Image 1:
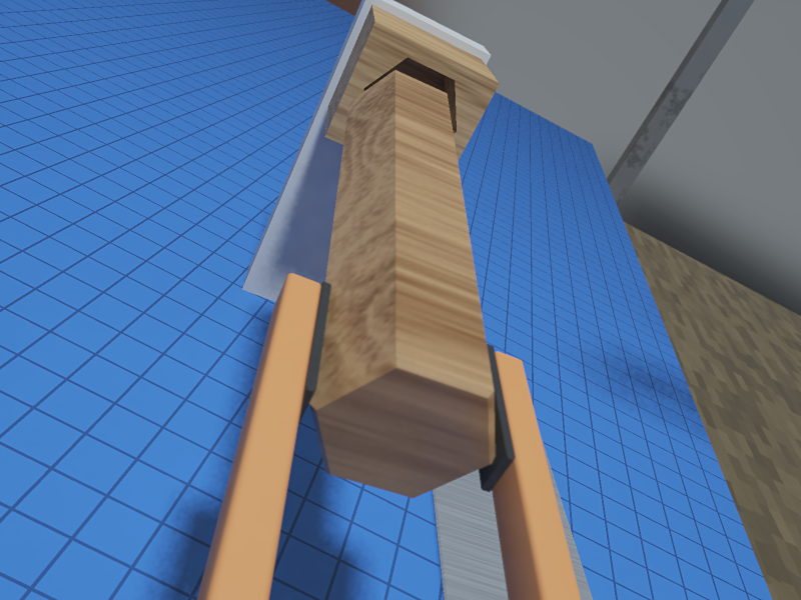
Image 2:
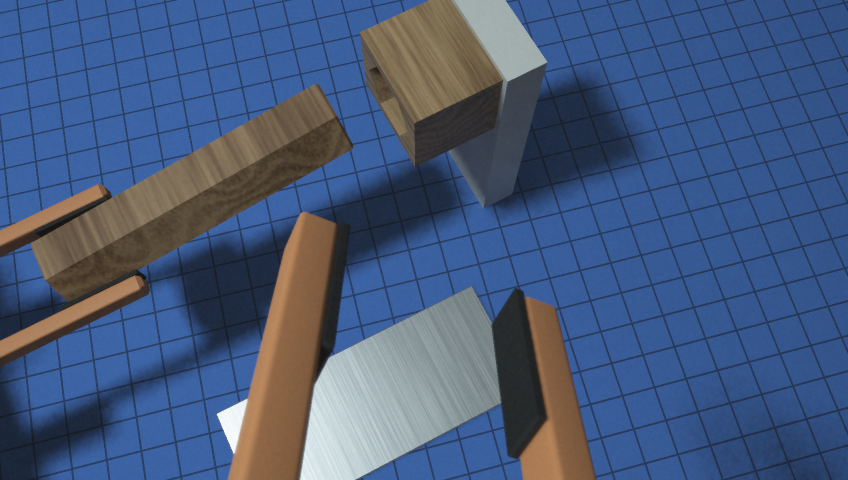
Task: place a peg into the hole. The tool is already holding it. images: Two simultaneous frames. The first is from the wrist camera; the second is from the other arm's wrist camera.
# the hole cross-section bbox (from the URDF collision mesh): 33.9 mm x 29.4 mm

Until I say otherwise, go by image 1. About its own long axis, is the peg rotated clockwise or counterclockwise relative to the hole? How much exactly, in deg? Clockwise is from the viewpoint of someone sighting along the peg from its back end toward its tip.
1° counterclockwise
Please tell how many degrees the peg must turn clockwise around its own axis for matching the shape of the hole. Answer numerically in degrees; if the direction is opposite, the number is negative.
1
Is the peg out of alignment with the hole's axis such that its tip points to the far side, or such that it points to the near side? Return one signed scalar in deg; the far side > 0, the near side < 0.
-6
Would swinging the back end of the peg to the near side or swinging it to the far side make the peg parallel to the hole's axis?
near side
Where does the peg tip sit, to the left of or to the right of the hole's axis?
left
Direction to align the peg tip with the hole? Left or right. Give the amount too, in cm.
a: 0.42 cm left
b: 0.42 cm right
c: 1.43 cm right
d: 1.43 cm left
b
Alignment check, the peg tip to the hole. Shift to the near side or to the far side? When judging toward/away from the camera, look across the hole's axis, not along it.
far side
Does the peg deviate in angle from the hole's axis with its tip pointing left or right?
right
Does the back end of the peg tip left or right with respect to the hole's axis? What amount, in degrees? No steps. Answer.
4° left
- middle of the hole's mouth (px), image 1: [411, 110]
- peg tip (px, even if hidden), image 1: [400, 123]
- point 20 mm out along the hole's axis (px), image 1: [415, 128]
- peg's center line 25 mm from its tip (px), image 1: [401, 160]
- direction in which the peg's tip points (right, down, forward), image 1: [-0.01, -0.60, 0.80]
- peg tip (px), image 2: [335, 115]
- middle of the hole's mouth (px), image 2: [388, 102]
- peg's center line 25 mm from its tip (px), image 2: [281, 145]
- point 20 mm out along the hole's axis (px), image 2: [343, 123]
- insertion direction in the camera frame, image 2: [0.88, -0.45, 0.16]
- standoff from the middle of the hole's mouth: 2.10 cm
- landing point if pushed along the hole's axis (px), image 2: [382, 92]
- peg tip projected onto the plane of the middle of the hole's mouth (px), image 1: [396, 104]
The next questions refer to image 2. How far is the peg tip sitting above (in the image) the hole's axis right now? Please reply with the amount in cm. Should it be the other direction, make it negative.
0.44
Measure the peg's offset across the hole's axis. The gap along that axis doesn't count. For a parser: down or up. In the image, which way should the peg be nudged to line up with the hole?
down
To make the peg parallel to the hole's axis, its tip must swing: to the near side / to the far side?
far side
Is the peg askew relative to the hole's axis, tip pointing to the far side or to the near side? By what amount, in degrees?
7° to the near side
